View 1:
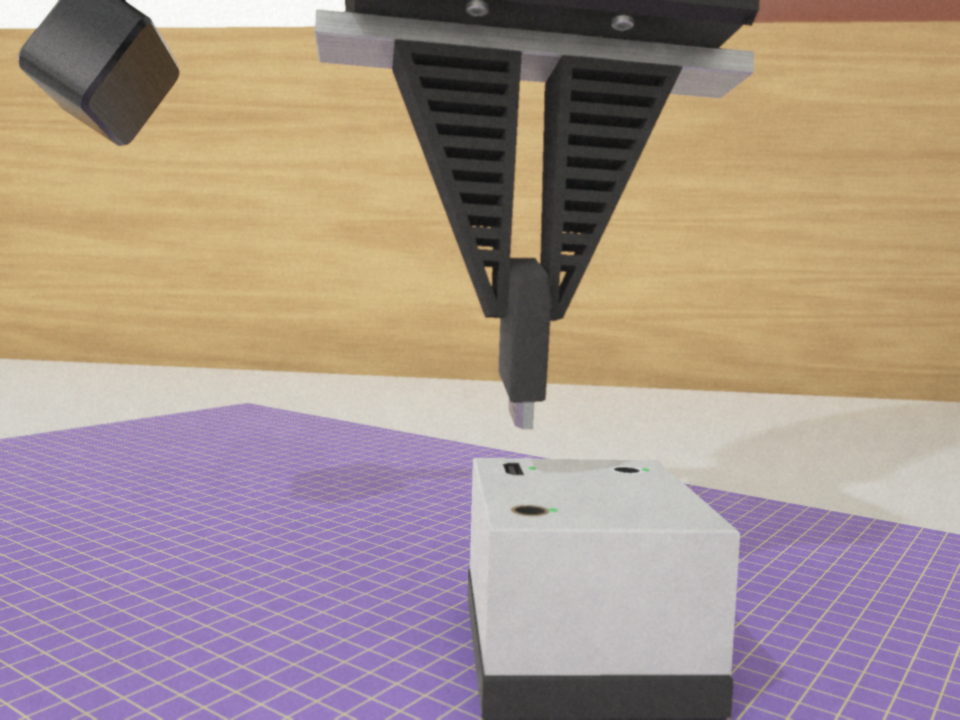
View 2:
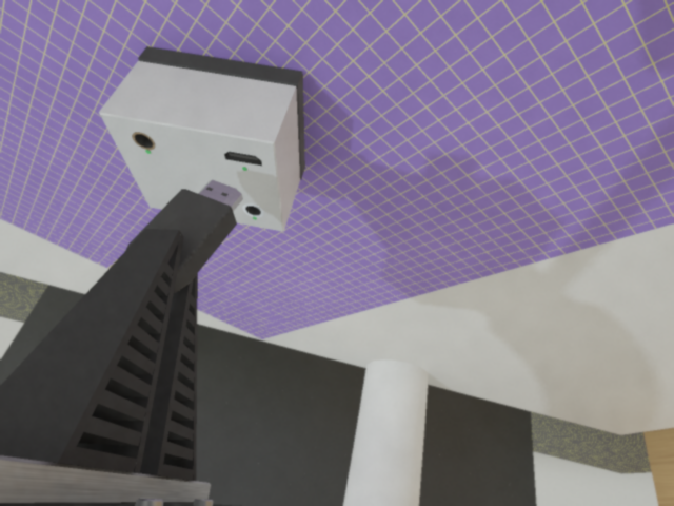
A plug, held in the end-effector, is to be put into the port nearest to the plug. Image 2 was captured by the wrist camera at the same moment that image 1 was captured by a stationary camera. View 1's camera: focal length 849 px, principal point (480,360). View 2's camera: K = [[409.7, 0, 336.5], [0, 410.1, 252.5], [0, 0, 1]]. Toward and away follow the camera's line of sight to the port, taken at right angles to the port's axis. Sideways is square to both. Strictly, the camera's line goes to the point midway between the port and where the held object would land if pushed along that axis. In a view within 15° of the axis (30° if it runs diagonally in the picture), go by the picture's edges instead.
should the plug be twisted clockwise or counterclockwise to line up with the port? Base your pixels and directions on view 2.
clockwise
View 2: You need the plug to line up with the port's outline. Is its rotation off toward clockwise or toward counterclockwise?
It's off toward counterclockwise.
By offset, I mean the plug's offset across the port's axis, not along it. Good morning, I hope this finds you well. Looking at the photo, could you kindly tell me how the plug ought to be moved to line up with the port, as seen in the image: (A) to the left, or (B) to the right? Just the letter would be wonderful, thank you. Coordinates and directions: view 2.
B
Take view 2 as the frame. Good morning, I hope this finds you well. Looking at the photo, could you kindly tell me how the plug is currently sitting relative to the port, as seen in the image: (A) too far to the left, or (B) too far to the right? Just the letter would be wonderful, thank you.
A
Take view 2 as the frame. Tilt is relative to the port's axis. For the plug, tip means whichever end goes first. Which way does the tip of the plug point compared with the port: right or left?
Right
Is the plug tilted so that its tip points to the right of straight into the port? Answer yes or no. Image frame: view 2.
yes
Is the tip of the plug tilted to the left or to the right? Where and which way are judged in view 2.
The tip is tilted to the right.
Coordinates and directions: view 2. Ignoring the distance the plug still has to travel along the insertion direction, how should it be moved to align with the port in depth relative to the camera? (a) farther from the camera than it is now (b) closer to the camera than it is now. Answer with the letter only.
b
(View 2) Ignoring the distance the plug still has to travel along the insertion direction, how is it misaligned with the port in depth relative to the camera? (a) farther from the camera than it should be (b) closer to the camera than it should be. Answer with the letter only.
a
